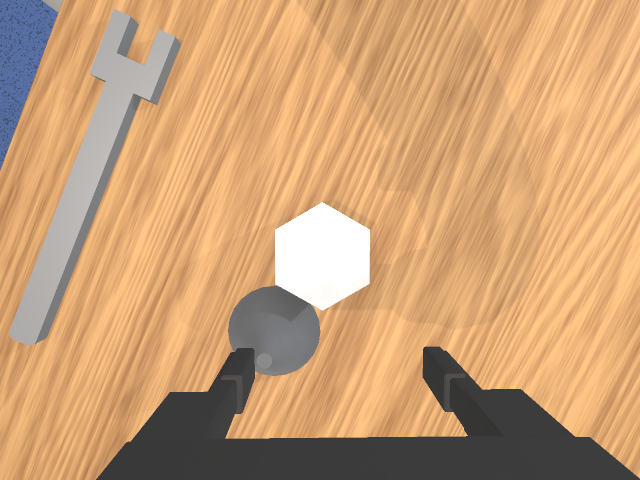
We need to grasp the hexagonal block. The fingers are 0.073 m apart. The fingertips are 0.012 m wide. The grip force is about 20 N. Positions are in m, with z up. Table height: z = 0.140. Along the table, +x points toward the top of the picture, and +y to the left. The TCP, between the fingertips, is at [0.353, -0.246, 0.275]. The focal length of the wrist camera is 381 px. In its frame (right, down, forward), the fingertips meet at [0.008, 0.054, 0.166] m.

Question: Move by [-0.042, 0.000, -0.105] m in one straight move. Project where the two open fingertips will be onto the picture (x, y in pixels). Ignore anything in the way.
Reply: [278, 361] and [379, 360]

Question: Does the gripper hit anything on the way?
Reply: Yes
